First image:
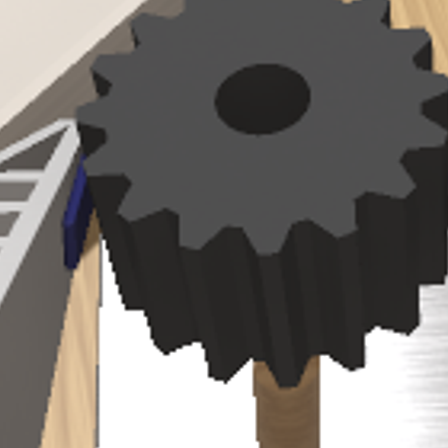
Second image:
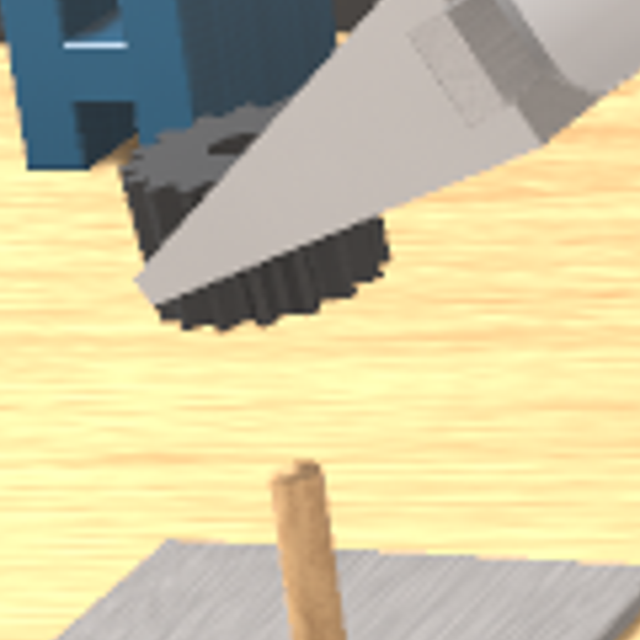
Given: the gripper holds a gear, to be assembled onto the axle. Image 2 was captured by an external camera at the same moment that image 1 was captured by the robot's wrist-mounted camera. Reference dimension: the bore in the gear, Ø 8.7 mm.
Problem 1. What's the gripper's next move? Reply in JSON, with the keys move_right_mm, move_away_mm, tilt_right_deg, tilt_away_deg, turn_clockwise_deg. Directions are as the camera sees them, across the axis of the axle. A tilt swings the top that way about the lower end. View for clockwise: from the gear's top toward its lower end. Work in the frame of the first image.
{"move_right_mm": 0.0, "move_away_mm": 0.8, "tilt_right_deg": 4, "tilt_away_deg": -5, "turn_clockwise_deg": 0}
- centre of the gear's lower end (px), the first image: (281, 235)
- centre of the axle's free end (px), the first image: (285, 359)
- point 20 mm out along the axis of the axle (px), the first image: (282, 270)
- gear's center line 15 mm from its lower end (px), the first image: (268, 137)
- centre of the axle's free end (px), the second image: (295, 471)
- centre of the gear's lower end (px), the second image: (273, 283)
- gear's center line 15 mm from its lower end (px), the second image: (247, 181)
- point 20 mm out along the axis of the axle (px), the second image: (276, 338)
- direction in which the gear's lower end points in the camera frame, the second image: [0.20, 0.82, 0.53]
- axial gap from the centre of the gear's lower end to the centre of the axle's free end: 28.0 mm
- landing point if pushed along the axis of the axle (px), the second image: (300, 472)
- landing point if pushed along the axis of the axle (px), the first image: (286, 366)
